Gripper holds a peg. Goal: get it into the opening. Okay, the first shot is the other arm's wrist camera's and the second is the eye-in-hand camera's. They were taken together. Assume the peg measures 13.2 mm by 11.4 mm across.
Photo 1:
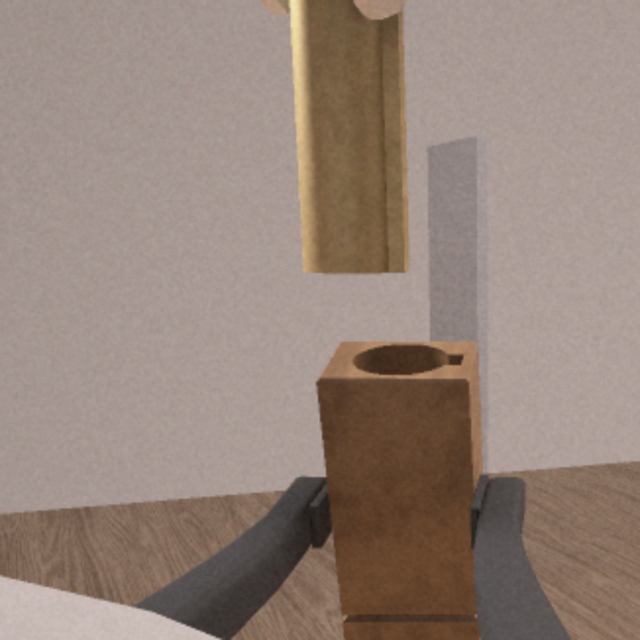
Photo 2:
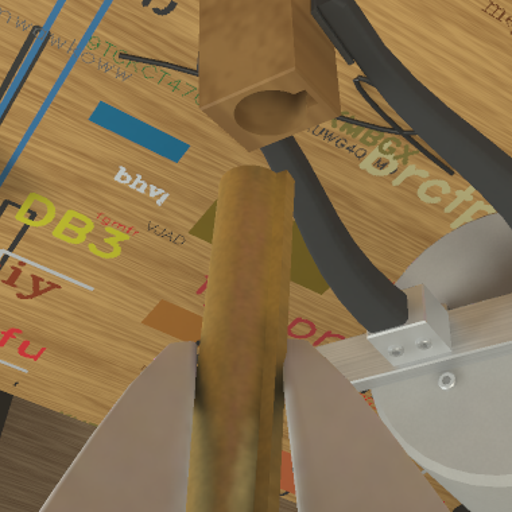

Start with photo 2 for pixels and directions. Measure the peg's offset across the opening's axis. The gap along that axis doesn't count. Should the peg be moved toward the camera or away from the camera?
toward the camera
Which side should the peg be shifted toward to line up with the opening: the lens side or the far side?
the lens side
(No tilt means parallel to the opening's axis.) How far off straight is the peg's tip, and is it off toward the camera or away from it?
10°, away from the camera
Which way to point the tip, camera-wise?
Toward the camera.
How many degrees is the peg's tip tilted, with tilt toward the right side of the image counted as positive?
5°
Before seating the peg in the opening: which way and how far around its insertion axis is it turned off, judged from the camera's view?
clockwise 4°
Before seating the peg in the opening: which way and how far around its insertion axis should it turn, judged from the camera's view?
counterclockwise 4°
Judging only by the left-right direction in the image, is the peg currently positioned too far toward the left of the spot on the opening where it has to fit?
Yes
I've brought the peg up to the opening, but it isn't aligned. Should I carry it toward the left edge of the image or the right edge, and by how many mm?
The right edge, 3.7 mm
